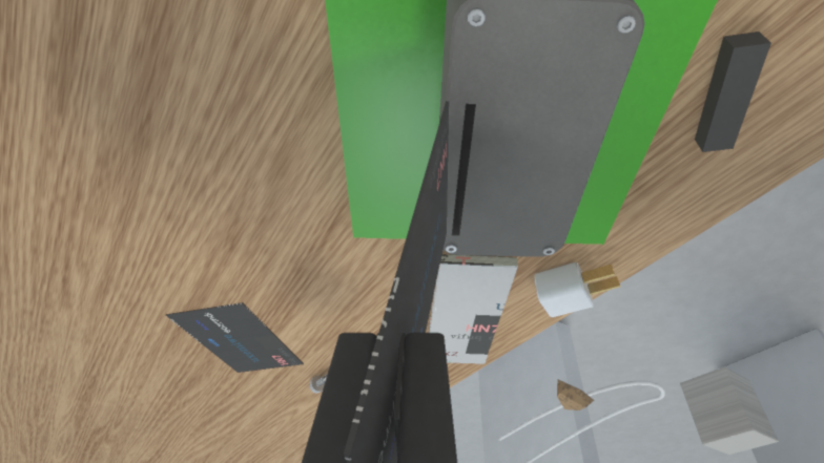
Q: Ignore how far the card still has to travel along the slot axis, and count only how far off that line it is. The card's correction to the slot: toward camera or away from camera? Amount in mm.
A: Away from camera, 4 mm.
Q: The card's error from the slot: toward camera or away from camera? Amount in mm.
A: Toward camera, 4 mm.
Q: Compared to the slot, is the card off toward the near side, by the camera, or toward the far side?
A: Toward the near side, 4 mm.
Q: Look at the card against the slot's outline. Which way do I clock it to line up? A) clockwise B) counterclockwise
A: A
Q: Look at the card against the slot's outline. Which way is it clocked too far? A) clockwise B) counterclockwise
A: B
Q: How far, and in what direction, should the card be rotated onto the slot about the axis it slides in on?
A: 3 degrees clockwise
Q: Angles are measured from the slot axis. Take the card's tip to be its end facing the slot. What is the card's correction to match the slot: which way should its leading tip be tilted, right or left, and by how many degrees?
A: Left, 10 degrees
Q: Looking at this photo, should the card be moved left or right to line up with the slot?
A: It should be moved right.
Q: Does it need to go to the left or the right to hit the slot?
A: right
